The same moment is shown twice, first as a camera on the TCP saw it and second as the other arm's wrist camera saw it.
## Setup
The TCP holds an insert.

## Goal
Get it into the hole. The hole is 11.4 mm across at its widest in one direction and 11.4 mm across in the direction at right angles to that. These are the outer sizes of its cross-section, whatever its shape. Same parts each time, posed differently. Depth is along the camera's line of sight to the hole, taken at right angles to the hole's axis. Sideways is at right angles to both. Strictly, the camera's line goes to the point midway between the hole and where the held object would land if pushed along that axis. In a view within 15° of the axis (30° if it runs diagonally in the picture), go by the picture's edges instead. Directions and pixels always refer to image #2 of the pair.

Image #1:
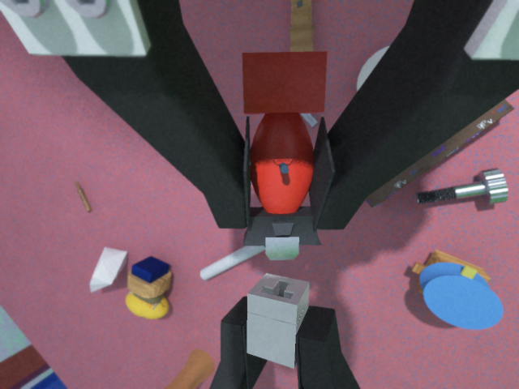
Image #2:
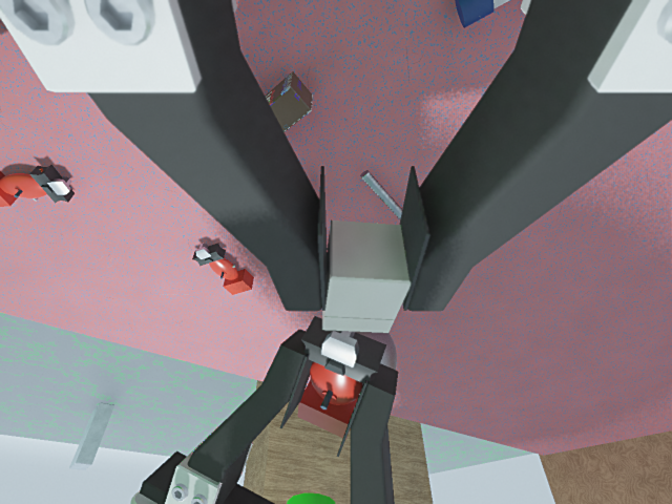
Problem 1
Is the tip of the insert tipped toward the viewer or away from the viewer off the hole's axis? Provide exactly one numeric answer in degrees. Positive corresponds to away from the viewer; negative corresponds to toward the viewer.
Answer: +6
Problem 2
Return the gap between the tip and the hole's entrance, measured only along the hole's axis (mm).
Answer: 14 mm

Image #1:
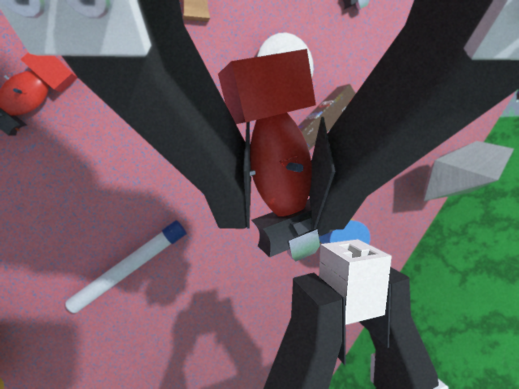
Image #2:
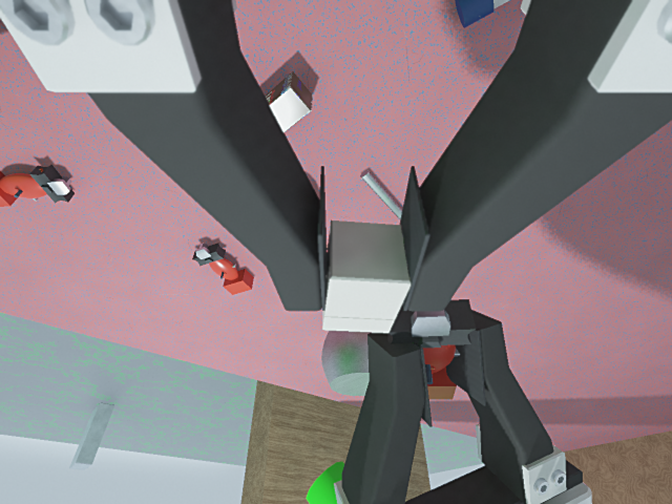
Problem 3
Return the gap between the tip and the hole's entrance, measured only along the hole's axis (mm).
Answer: 1 mm

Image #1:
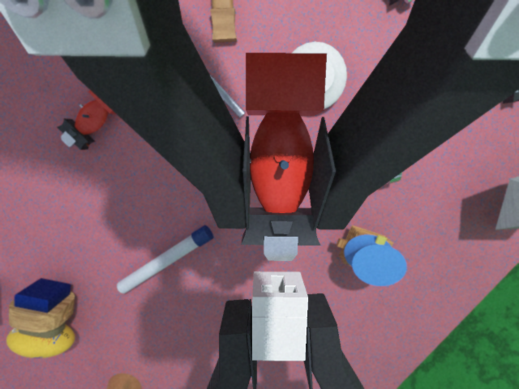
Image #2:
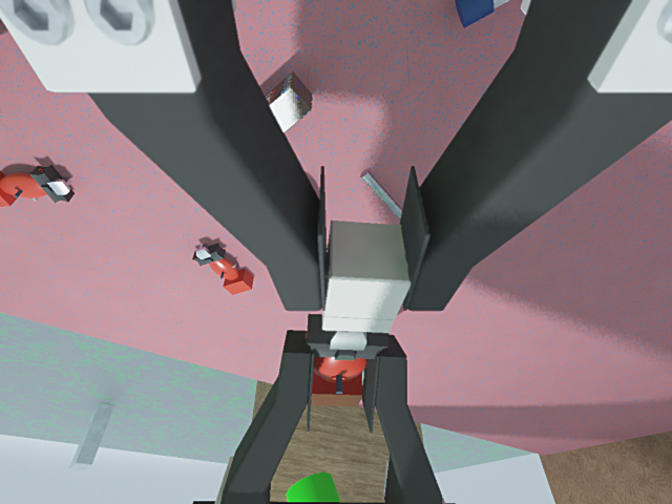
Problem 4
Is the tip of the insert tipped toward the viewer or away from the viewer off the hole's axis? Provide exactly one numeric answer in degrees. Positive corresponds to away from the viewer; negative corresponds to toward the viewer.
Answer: 0
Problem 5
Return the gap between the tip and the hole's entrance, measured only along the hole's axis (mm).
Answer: 10 mm

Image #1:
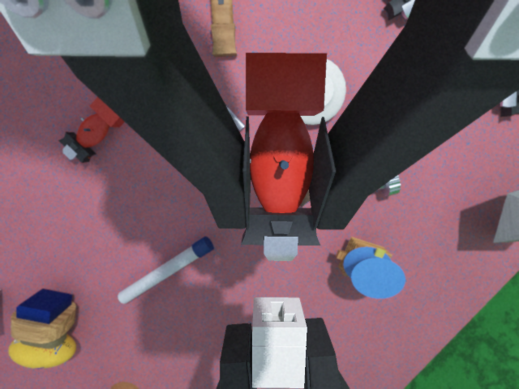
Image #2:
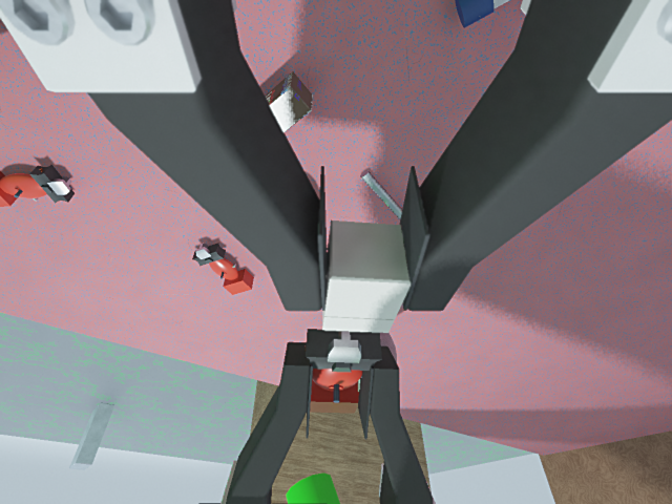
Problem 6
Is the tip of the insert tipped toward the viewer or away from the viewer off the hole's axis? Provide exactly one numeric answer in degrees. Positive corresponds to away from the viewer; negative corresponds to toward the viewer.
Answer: 0
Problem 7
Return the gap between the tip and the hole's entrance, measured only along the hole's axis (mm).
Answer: 21 mm

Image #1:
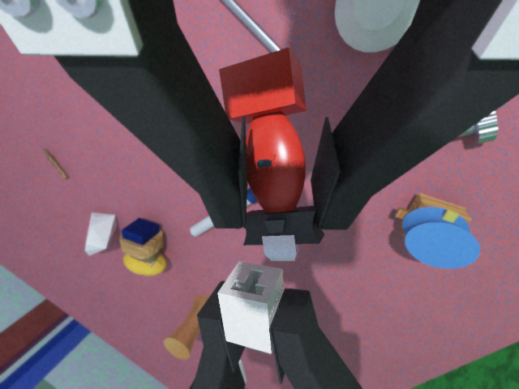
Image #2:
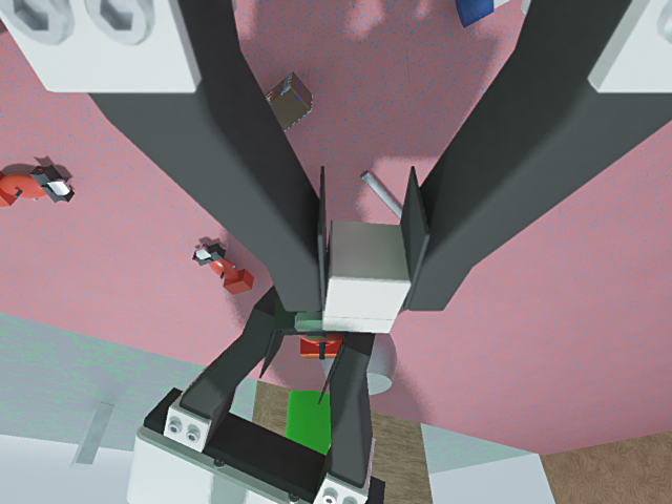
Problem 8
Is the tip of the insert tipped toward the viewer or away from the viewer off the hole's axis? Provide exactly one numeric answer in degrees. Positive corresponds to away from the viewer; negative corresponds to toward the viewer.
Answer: -17
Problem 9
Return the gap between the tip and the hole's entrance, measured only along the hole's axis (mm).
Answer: 10 mm
